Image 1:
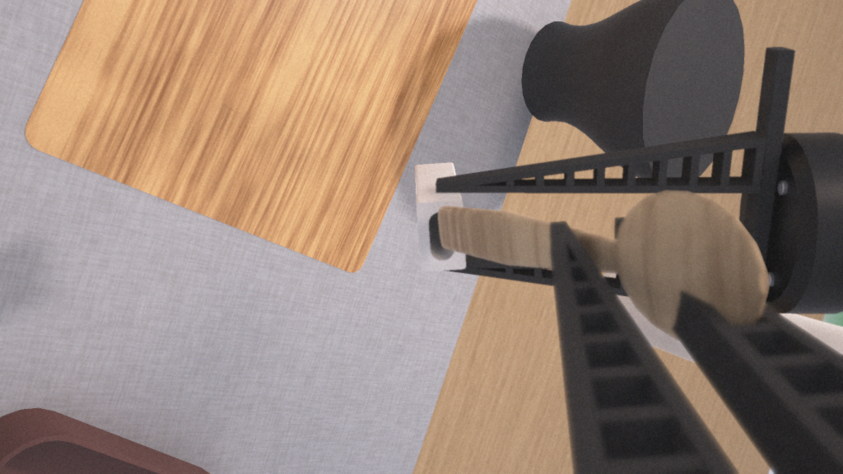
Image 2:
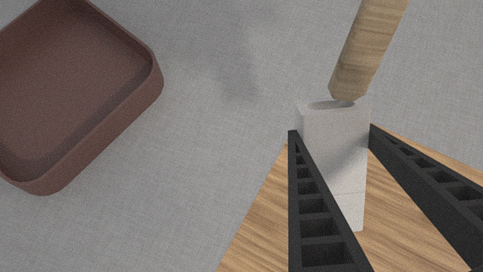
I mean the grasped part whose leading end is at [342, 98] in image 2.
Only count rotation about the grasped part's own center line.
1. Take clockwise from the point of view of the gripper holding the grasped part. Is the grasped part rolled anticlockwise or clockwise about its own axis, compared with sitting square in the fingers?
Anticlockwise
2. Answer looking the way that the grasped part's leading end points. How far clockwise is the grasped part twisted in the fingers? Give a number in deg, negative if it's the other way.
-2
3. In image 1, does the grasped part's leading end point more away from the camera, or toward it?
Away
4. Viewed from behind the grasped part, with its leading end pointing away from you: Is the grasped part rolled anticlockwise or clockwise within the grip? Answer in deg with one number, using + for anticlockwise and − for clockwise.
2
